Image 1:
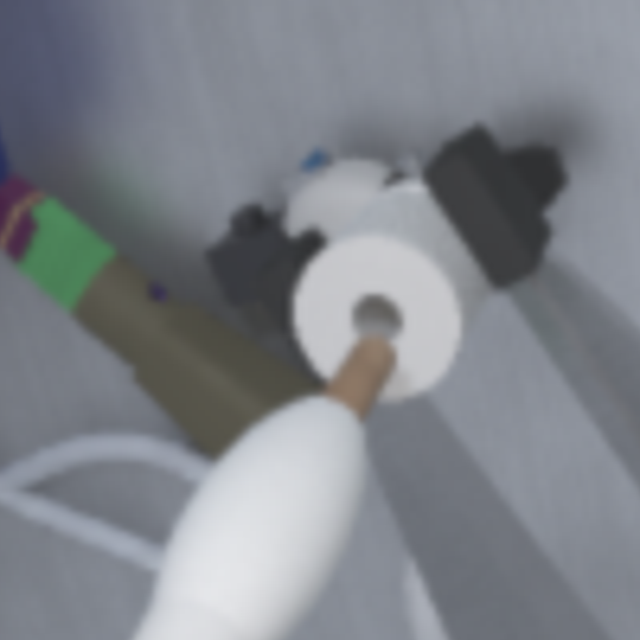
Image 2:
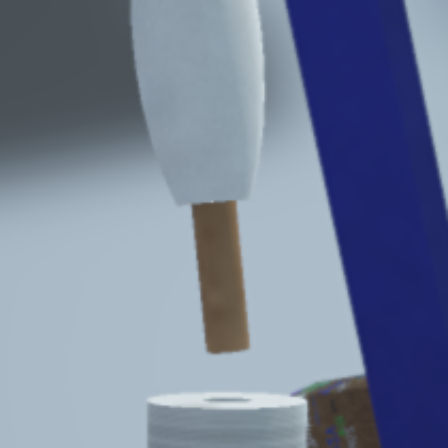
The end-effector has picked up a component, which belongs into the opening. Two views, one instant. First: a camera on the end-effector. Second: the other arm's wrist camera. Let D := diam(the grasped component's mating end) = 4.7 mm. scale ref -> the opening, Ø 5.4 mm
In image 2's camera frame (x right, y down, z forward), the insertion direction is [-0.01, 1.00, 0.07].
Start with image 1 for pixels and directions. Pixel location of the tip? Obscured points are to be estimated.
(375, 355)
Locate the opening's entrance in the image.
(376, 320)
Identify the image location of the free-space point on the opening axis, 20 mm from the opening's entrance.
(320, 396)
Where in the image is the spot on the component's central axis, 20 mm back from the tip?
(309, 460)
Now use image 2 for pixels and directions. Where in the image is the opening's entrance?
(227, 400)
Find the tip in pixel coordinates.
(228, 350)
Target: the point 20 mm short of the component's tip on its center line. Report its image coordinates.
(209, 160)
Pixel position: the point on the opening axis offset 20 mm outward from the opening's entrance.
(228, 215)
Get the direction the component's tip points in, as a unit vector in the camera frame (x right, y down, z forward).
[0.09, 0.99, 0.14]
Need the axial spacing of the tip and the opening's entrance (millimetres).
5.5
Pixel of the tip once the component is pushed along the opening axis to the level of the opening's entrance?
(228, 402)
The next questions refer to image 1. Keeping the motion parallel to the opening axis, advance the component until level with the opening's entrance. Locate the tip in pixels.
(389, 335)
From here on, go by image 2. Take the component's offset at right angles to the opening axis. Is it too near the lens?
Yes
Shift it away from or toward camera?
Away
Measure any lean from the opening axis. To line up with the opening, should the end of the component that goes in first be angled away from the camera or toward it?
toward
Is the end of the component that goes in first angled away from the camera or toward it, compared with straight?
away
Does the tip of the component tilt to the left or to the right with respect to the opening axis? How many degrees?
6° right
